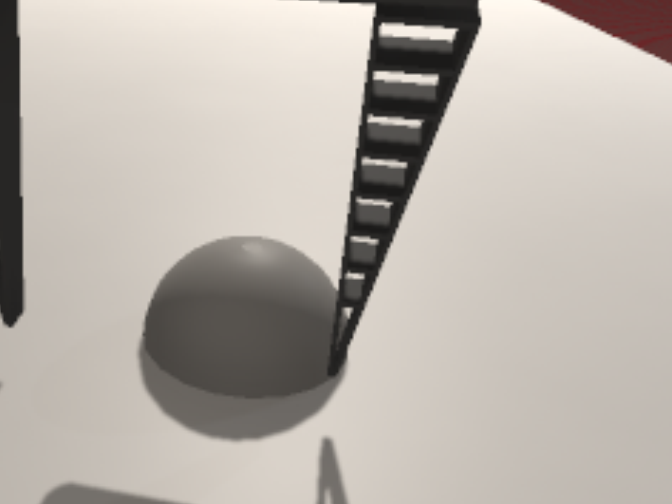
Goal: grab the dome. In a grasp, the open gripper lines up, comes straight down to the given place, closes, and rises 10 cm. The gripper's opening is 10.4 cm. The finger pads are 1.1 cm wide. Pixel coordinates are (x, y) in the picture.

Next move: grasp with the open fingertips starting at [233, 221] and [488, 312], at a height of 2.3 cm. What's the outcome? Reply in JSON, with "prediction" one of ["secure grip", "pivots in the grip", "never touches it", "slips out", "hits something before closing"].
{"prediction": "never touches it"}
